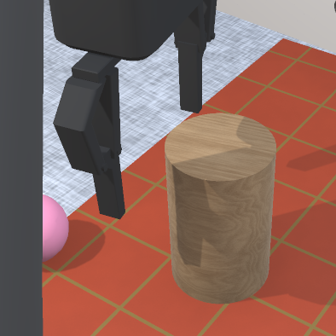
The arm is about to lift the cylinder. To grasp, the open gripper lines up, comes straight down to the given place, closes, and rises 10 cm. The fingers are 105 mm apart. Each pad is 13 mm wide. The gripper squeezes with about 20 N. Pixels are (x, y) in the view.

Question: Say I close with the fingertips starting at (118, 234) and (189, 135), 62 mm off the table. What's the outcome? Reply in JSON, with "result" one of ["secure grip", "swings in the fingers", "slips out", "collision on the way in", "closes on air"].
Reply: {"result": "closes on air"}
